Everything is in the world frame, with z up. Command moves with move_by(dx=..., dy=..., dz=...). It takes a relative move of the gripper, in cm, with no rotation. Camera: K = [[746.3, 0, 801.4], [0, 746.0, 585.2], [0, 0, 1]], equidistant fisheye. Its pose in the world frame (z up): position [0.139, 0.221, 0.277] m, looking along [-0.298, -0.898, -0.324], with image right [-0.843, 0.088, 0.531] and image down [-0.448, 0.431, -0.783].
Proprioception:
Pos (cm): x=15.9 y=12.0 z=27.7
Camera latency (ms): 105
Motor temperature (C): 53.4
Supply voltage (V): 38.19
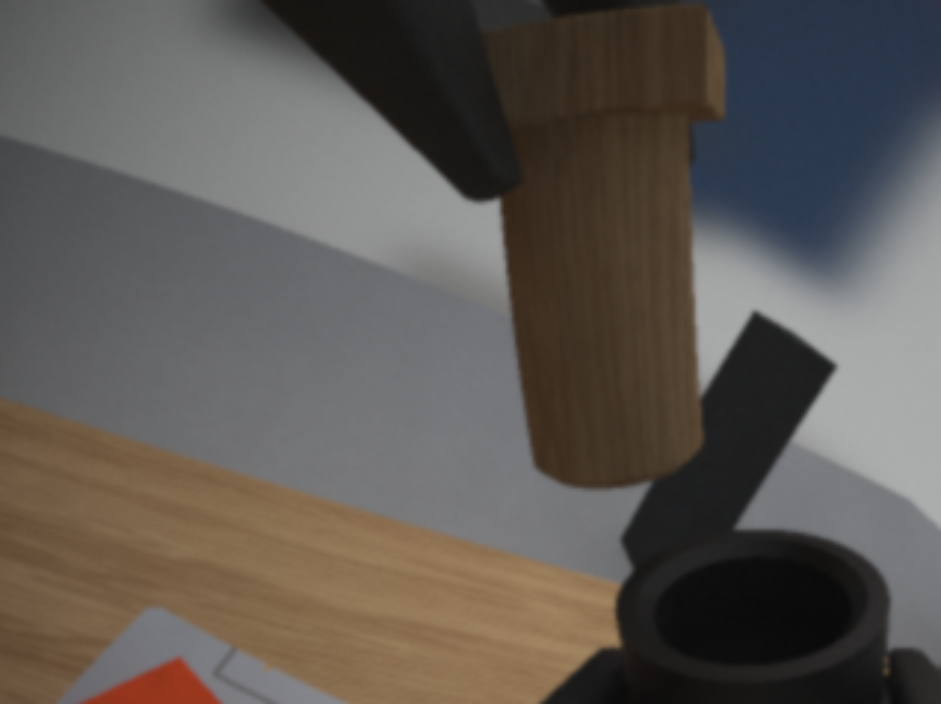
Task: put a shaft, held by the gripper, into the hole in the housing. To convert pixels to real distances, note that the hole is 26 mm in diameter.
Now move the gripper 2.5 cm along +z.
move_by(dx=0.0, dy=0.0, dz=2.5)
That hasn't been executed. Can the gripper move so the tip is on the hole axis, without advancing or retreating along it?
move_by(dx=-1.7, dy=2.3, dz=0.8)
